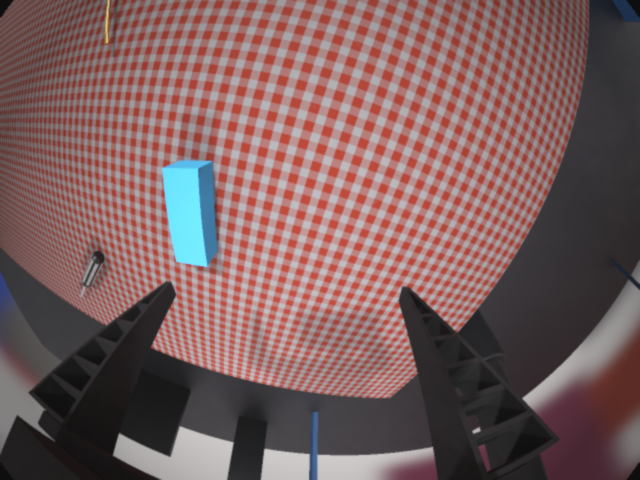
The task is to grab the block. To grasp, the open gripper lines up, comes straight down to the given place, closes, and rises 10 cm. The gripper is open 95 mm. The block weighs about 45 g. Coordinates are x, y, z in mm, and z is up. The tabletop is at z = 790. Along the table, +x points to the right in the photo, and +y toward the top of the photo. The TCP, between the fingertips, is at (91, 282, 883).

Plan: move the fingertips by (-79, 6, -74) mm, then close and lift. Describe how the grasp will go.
It's held firmly, and lifts cleanly.

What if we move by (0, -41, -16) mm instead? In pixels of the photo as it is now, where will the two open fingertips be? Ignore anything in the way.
(210, 325) and (377, 330)

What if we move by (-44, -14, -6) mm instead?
(127, 293) and (291, 309)

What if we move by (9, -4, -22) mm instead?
(211, 267) and (405, 268)

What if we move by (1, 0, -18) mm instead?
(191, 264) and (391, 267)

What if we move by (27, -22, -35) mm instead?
(255, 281) and (421, 280)

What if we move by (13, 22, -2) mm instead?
(186, 241) and (442, 242)

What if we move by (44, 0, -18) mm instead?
(276, 267) and (468, 264)

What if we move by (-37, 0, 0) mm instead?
(119, 281) and (305, 295)
